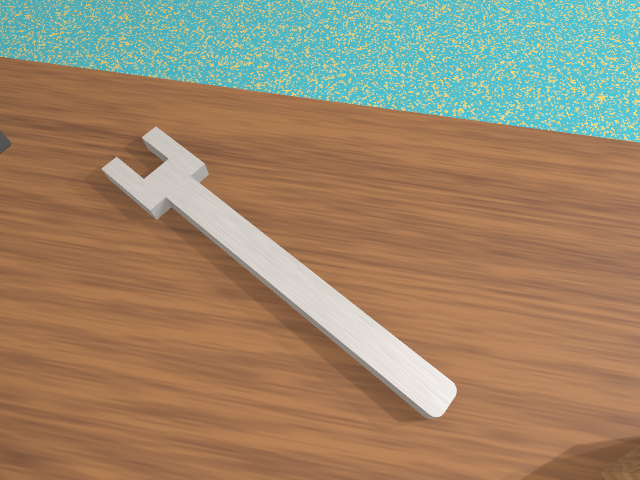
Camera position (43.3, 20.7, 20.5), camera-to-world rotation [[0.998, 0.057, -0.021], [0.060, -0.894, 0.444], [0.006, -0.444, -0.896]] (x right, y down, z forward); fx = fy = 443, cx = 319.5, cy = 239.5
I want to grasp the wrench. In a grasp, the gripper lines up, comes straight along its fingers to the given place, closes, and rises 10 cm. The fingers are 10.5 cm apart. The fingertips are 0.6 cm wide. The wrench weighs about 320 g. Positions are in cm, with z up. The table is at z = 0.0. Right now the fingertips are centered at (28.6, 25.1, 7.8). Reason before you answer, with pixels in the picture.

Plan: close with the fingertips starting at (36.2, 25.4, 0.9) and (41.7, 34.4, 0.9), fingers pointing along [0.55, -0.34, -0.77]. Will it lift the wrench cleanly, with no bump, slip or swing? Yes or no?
Open fingertips: (164, 329) and (303, 171)
Their height above the table: 0.9 cm
Way in: clear.
The fingers overlap it by 0.4 cm from their tips.
Width at the pads: 1.7 cm
Once gripped, the pads press on it about 5° from head-on.
Weight: about 320 g
Center of mass: (254, 251)
The pads can hold that.
Answer: Yes
